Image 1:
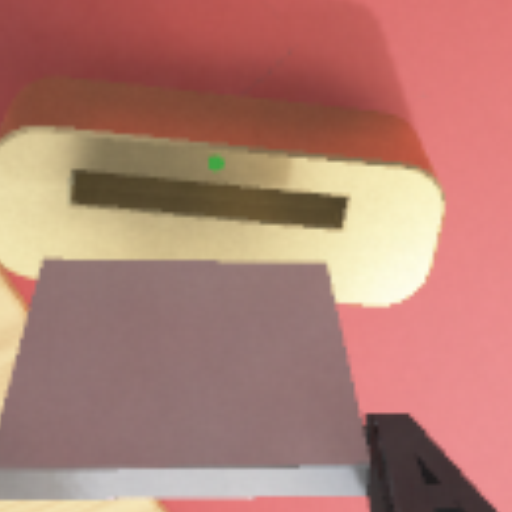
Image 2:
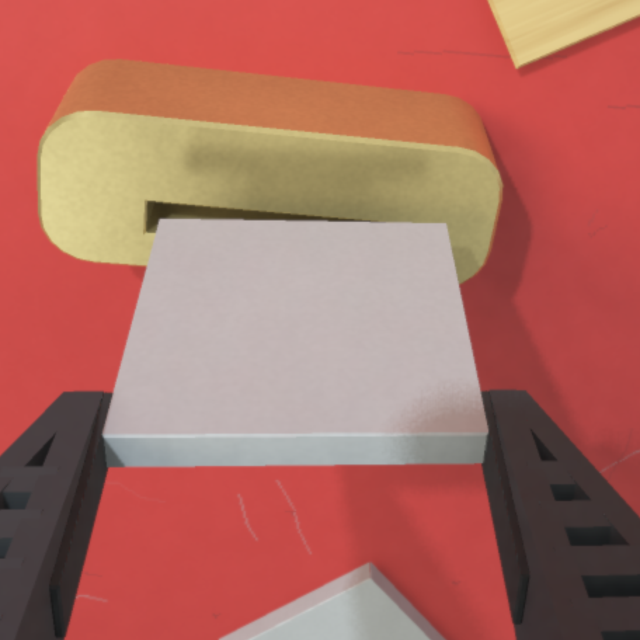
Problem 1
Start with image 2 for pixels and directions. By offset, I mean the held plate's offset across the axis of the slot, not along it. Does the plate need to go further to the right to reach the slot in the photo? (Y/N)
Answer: N
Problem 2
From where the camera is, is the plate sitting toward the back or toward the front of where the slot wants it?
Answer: front
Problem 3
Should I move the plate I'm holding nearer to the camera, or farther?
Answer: I should move it farther.
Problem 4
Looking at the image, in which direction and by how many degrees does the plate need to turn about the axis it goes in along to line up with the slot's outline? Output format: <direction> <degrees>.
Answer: clockwise 5
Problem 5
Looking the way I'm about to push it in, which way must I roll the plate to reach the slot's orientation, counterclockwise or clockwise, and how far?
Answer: Clockwise, 5°.
